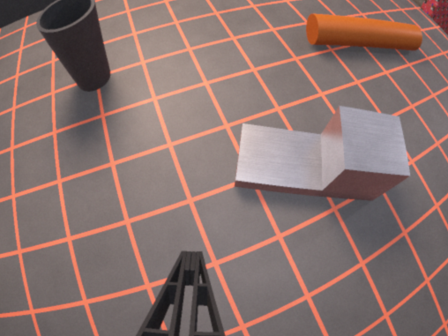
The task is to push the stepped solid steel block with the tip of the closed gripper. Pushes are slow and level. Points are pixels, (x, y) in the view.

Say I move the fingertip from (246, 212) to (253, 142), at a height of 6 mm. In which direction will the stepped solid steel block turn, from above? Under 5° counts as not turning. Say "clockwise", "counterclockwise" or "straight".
clockwise
